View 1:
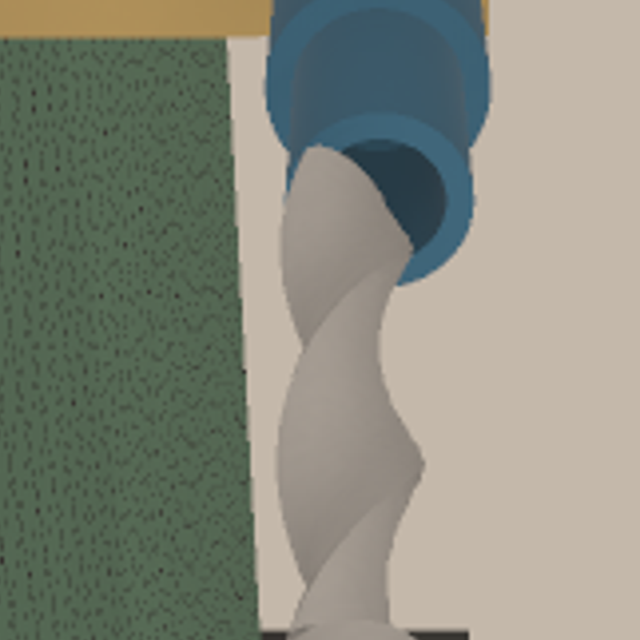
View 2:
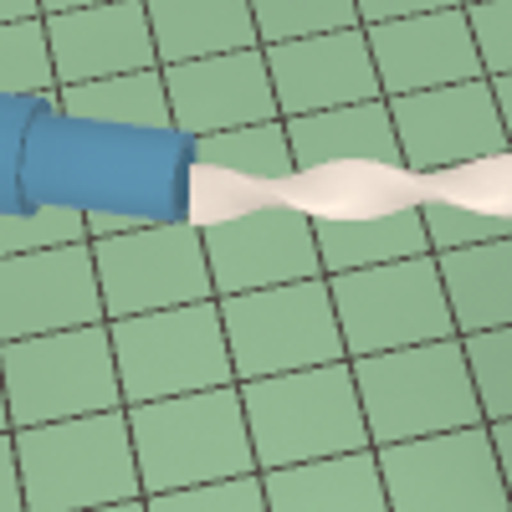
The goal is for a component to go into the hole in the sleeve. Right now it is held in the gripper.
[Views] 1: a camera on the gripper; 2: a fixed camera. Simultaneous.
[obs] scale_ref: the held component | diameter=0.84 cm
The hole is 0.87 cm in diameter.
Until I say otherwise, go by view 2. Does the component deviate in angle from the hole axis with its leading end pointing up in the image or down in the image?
Down
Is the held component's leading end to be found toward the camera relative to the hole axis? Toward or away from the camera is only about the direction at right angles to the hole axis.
No
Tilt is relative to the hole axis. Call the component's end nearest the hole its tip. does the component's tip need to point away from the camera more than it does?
yes
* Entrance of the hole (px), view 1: (379, 201)
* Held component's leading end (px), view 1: (345, 191)
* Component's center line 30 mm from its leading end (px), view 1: (351, 494)
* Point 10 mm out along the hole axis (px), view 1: (380, 264)
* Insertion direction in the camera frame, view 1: [0.01, -0.40, 0.92]
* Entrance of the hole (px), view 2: (184, 177)
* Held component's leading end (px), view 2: (190, 194)
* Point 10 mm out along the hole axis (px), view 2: (257, 186)
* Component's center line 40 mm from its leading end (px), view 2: (489, 185)
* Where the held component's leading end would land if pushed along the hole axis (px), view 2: (184, 193)
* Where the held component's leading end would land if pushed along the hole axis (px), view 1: (345, 186)
